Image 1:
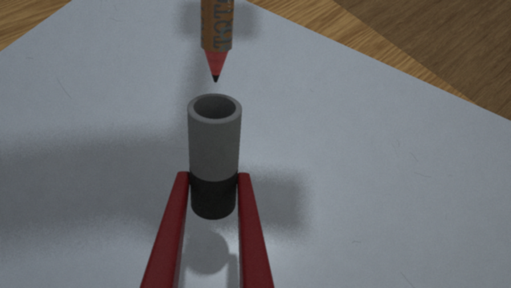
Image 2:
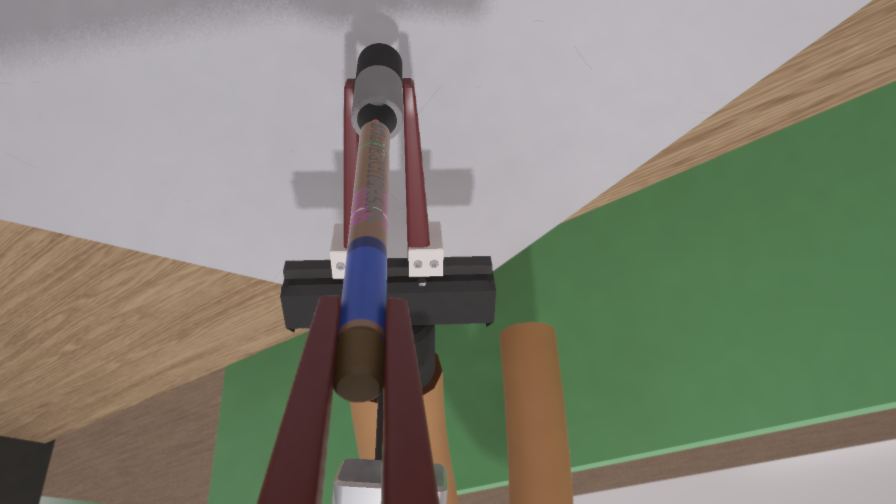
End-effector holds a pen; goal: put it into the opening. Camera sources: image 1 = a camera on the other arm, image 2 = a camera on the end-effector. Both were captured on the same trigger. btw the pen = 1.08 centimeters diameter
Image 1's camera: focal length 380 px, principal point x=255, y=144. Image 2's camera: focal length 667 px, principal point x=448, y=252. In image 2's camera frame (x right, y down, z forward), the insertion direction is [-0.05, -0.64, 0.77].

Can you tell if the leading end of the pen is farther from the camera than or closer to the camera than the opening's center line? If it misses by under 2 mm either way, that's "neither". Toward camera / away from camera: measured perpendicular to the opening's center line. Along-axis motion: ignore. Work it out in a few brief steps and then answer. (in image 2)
Image 2: leading end at x=375, y=119, opening at x=377, y=120
Image 1: leading end at x=215, y=81, opening at x=214, y=106
Let g be the gap along the axis, d the offset away from image 2's camera, and s the offset to the right in image 2
s ≈ -0.4 mm
In image 2 it looks -0.1 mm out along the axis: 0.48 g + 0.88 d = -0.1
In image 1 it looks 9.0 mm out along the axis: 0.84 g - 0.54 d - 0.07 s = 9.0
Solving: g = 7.9 mm, d = -4.4 mm
Answer: Closer
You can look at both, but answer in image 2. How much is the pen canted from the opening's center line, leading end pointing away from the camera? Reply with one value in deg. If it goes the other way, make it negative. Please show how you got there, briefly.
If it were straight, the pen would be seen about 29° from end-on
It's seen about 24° from end-on
Its tail end leans 29 - 24 = 5° closer to the camera, so its leading end points farther from the camera
Answer: 5
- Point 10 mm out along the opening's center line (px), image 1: x=215, y=82
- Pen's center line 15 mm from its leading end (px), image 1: x=216, y=41
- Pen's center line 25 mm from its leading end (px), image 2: x=373, y=150
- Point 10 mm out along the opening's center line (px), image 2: x=376, y=133
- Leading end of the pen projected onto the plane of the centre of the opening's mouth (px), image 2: x=376, y=109
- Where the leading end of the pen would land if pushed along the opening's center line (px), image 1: x=215, y=100
